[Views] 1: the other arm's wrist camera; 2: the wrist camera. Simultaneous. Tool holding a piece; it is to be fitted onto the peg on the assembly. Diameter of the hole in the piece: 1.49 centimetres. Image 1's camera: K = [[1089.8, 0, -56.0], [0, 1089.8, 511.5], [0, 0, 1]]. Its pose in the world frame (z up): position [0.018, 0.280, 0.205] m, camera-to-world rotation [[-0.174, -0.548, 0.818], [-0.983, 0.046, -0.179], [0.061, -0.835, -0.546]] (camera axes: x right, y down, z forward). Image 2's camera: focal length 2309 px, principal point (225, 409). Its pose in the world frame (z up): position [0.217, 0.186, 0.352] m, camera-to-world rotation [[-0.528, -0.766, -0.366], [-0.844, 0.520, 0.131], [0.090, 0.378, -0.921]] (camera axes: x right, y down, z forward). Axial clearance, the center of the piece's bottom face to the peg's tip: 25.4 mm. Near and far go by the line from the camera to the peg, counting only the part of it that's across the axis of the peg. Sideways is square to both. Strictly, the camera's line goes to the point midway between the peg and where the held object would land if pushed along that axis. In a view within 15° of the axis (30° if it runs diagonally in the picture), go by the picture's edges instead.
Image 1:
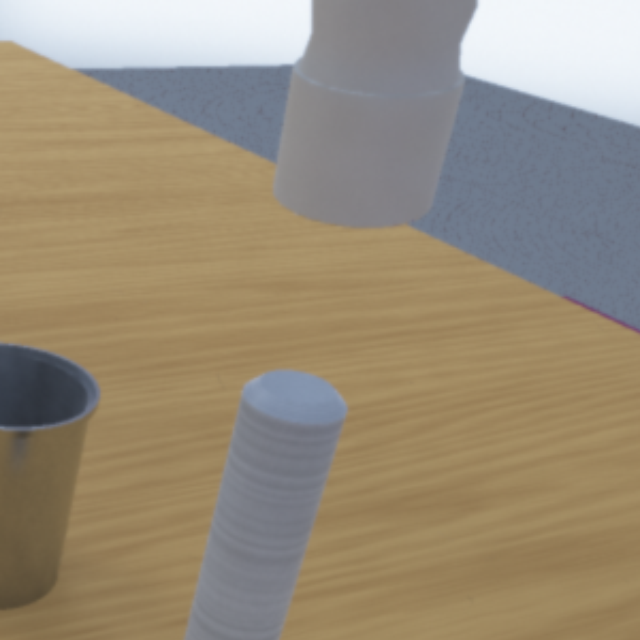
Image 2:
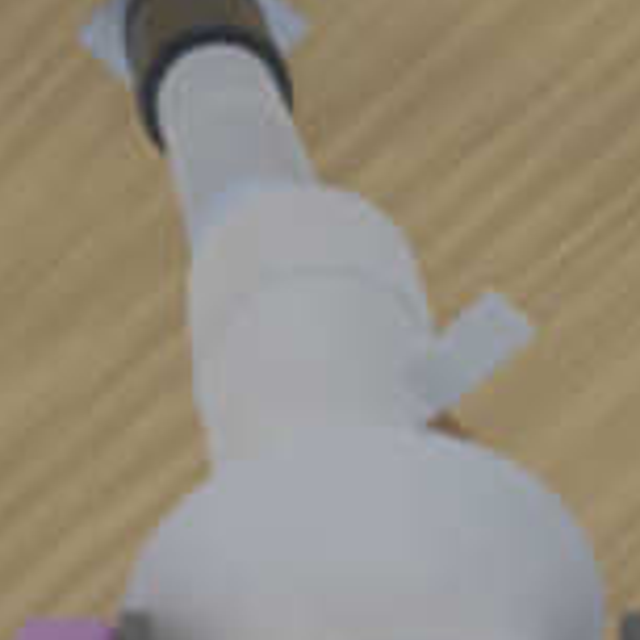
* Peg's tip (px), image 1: (297, 386)
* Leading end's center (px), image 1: (350, 197)
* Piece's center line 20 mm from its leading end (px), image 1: (385, 36)
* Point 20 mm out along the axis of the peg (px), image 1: (334, 248)
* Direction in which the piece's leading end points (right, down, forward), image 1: [0.03, 0.78, 0.63]
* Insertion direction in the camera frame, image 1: [-0.06, 0.84, 0.55]
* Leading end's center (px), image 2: (302, 289)
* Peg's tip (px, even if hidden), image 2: (268, 252)
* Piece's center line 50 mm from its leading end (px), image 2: (358, 618)
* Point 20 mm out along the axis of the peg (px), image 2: (292, 322)
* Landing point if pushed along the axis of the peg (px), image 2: (270, 202)
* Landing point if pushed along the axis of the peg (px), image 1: (303, 372)
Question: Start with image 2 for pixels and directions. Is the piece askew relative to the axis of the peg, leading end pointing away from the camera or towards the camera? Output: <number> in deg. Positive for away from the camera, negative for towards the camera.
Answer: -6
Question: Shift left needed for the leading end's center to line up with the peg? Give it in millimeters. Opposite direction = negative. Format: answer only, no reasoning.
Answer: 2
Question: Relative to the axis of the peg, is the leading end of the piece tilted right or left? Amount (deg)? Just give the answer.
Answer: Right, 5°
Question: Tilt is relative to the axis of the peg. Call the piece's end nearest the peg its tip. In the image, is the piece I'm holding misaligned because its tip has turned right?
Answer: Yes
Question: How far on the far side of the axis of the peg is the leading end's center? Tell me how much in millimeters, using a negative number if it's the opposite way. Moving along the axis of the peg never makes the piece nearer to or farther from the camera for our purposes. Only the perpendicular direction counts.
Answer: -5
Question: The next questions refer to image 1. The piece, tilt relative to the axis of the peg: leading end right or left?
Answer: Right
